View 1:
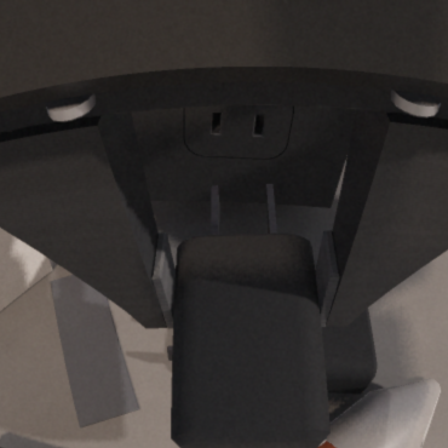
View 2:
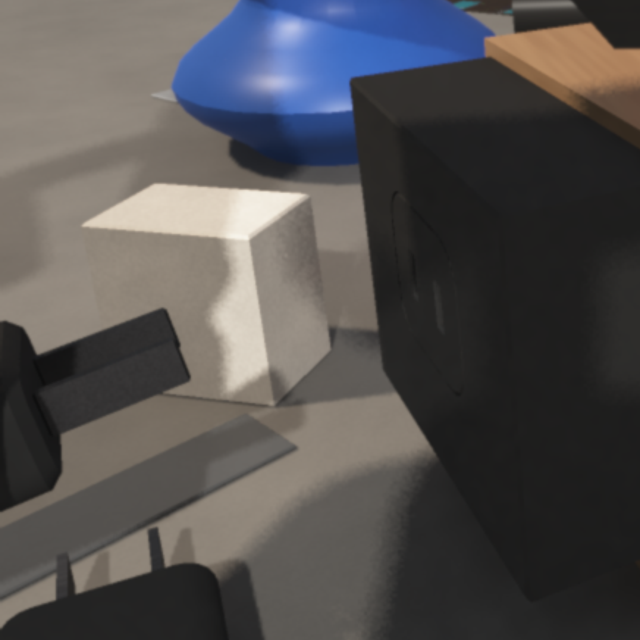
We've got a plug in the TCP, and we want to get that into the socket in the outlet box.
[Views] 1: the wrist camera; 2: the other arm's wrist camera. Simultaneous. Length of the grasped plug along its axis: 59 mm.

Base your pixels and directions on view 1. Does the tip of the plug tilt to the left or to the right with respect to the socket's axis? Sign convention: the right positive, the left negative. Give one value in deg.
1
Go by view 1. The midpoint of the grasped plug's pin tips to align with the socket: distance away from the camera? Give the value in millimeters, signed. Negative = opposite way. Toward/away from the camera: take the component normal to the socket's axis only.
1.3
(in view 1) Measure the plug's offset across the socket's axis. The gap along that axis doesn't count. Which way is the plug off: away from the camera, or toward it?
toward
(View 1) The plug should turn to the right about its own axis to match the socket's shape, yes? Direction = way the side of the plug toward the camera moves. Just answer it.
Yes
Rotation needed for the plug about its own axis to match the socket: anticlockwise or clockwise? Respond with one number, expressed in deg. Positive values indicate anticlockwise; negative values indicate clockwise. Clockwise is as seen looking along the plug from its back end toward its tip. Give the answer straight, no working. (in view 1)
-6
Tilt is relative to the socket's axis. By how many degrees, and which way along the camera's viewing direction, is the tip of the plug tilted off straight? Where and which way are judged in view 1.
10° toward the camera
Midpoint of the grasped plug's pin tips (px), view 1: (242, 192)
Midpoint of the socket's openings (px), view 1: (237, 124)
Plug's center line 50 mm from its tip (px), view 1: (249, 399)
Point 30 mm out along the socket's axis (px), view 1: (240, 184)
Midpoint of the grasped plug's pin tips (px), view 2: (178, 342)
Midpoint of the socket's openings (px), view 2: (425, 290)
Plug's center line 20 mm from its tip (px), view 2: (19, 404)
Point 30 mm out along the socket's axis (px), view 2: (216, 341)
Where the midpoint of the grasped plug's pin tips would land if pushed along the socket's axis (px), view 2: (424, 282)
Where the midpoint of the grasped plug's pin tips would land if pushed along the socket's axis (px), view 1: (238, 120)
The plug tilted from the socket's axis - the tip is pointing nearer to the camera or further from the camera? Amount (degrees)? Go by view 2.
Nearer, 4°
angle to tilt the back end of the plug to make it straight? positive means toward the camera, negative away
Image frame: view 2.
+4°
